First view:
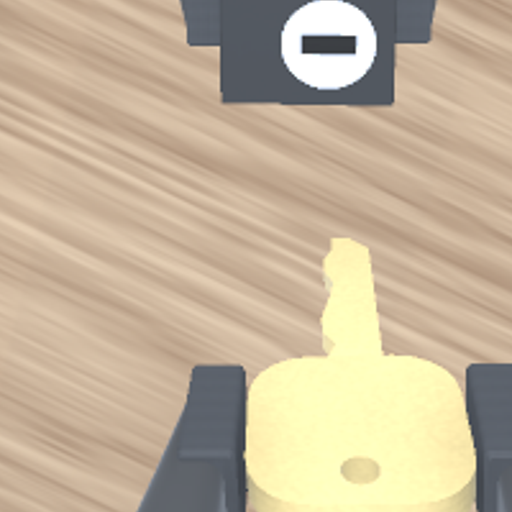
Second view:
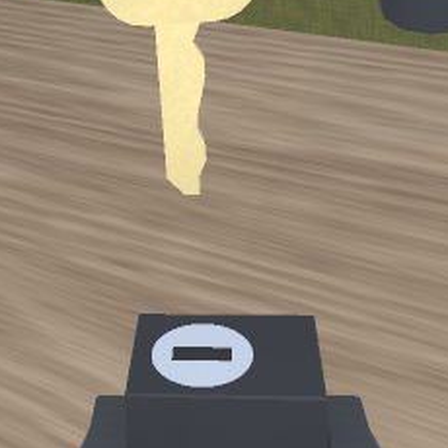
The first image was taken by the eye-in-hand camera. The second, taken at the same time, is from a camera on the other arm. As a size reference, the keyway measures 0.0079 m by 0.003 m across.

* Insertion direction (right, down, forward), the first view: [0.09, -0.30, 0.95]
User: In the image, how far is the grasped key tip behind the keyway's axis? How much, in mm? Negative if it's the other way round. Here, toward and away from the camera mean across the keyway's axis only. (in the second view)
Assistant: 25.7
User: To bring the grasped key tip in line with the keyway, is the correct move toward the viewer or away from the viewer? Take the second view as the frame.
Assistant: Toward
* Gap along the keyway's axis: 11.4 mm
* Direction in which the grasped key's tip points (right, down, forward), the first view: [0.07, -0.31, 0.95]
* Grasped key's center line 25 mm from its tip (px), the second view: [181, 37]
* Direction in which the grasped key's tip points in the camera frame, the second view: [0.09, 0.94, 0.32]
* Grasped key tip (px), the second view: [192, 191]
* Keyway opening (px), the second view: [202, 353]
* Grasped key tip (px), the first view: [340, 245]
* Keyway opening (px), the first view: [328, 44]
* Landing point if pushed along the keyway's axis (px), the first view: [338, 207]
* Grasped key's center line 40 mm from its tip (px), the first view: [357, 442]
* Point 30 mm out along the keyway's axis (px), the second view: [191, 146]
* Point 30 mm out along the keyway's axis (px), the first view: [333, 130]
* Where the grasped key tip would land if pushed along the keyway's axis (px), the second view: [195, 255]
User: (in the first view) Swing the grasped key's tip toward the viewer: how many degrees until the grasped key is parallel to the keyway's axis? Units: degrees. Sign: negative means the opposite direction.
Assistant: -1
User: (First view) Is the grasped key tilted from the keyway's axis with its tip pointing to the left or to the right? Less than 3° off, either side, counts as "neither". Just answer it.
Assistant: neither
